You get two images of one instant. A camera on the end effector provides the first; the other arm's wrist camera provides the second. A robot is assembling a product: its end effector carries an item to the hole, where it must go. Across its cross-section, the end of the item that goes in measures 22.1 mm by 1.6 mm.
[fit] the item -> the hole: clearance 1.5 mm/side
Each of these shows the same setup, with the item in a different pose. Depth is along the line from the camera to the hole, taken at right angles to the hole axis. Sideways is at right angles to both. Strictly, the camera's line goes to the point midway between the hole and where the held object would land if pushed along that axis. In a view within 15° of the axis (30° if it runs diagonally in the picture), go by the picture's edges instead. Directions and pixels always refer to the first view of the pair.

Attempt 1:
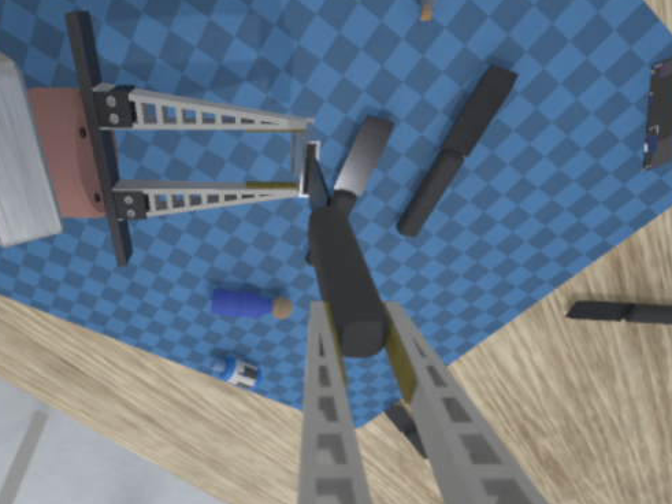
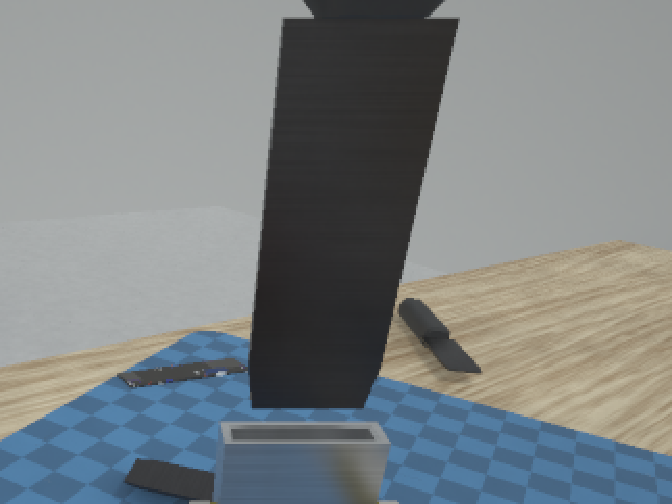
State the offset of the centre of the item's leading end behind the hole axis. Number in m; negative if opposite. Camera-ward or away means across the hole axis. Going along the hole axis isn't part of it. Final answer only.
0.000

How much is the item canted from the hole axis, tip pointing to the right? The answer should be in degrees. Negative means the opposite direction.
0.0

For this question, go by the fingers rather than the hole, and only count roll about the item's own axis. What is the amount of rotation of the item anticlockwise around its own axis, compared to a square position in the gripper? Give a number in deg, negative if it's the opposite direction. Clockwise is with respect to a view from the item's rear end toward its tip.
0.0

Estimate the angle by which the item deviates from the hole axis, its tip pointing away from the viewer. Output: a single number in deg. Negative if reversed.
0.0

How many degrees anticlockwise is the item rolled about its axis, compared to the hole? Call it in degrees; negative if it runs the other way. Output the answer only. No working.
0.0

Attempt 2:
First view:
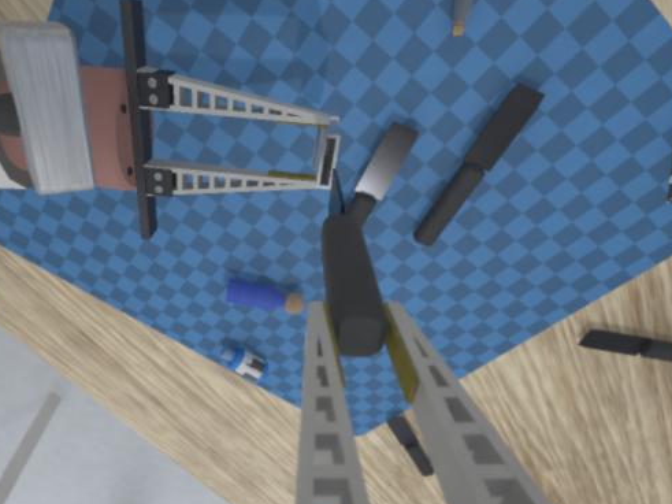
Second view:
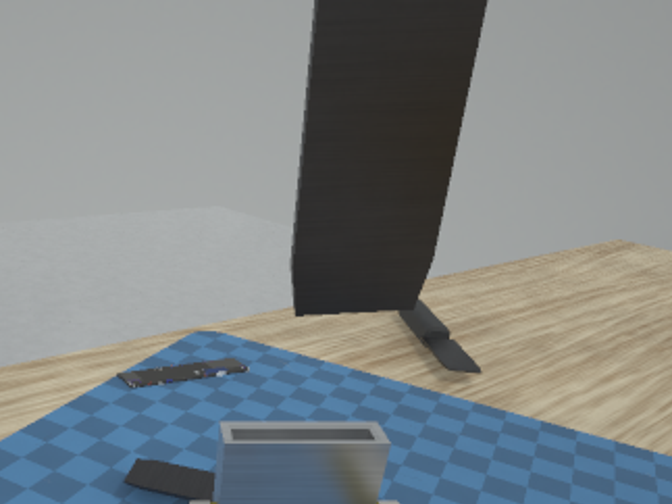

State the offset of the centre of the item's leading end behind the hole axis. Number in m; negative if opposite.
0.006

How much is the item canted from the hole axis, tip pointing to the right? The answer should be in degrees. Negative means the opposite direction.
-1.0

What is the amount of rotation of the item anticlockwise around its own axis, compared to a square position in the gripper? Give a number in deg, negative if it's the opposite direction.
-0.3

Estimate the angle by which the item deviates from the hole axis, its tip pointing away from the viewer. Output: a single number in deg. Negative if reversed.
1.9

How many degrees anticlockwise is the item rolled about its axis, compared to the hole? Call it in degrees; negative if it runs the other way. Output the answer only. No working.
3.4

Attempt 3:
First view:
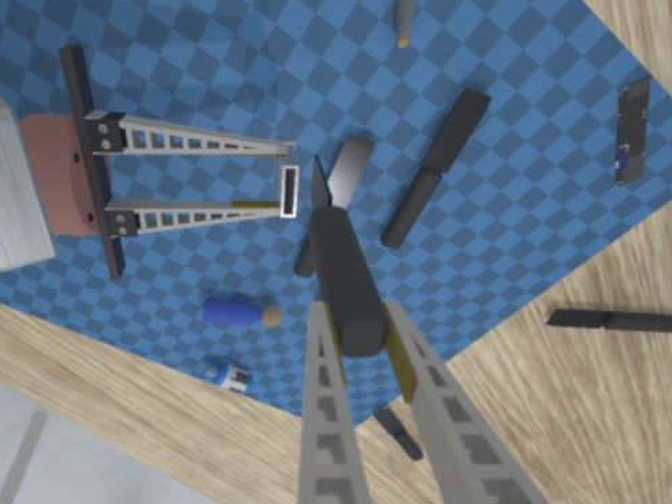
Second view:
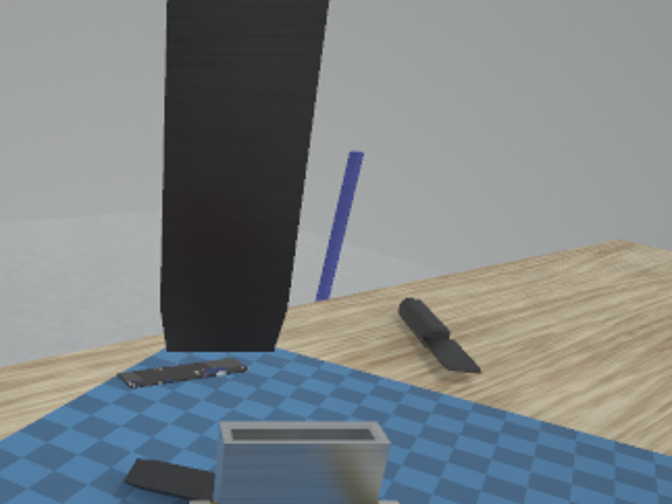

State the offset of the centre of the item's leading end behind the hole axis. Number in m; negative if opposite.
-0.011

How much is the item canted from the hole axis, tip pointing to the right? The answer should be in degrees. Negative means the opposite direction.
0.6

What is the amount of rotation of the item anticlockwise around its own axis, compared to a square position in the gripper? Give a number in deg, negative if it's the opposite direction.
0.0

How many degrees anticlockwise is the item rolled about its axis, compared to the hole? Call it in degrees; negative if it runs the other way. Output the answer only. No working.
0.0

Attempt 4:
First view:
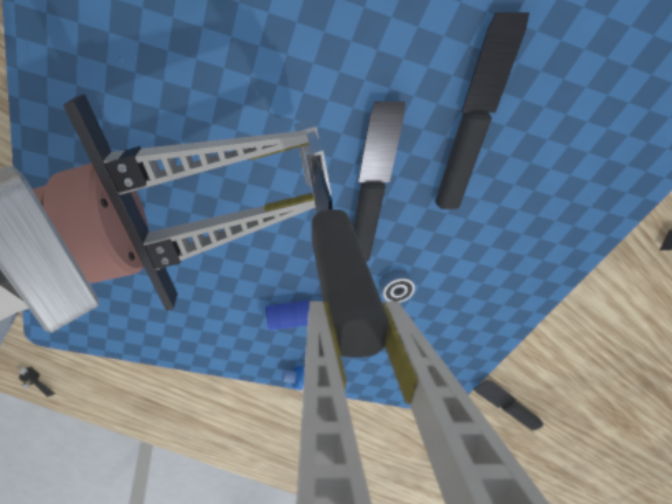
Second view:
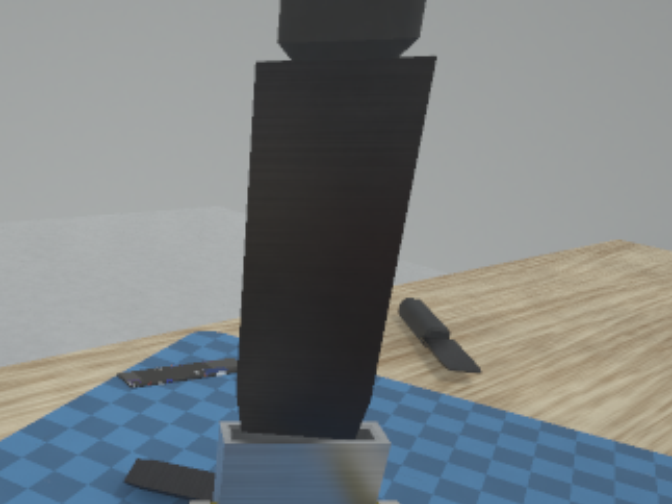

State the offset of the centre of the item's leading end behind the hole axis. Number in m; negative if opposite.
-0.002

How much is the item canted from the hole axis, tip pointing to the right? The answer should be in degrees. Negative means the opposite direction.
0.8

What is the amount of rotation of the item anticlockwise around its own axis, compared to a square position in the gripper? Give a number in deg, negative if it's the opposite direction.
3.6

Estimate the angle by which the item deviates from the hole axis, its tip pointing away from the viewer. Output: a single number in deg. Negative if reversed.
2.1

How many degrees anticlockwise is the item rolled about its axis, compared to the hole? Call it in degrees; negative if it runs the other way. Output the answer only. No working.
-12.1
